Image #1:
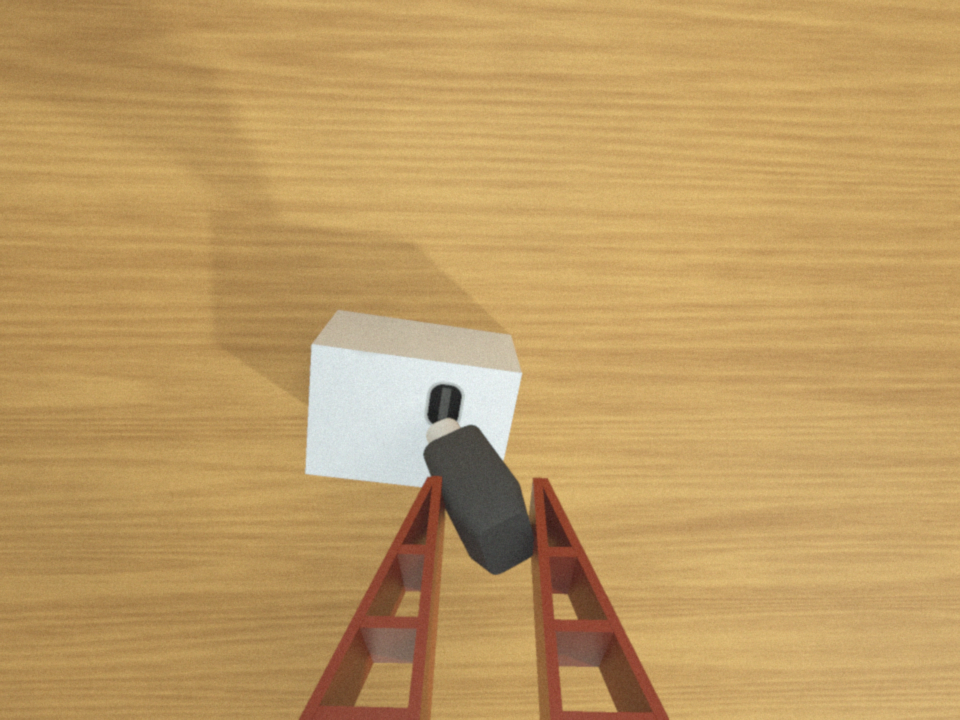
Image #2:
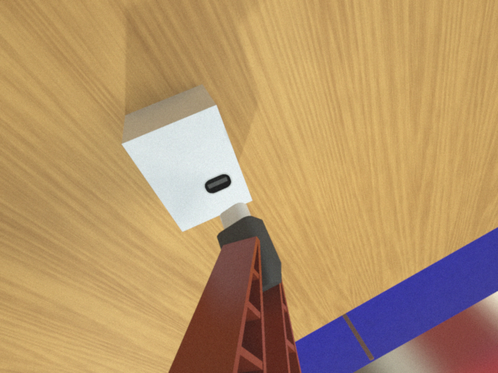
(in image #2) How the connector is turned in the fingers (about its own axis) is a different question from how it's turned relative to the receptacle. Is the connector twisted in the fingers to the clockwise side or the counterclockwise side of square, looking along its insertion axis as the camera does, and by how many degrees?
the counterclockwise side, 13 degrees

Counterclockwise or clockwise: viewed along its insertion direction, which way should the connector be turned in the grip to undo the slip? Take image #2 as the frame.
It should be turned clockwise in the grip.

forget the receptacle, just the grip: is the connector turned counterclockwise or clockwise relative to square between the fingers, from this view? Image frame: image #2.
counterclockwise

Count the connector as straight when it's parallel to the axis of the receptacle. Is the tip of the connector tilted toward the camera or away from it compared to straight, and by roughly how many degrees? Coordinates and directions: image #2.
Toward the camera, 22°

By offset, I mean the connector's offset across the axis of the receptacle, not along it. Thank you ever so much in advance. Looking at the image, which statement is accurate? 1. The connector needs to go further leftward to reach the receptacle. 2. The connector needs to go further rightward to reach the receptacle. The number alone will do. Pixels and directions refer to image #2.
1

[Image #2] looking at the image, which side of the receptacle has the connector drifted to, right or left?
right

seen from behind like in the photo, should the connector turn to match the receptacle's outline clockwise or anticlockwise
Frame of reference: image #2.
clockwise

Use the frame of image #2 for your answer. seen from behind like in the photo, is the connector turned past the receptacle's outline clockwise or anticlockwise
anticlockwise
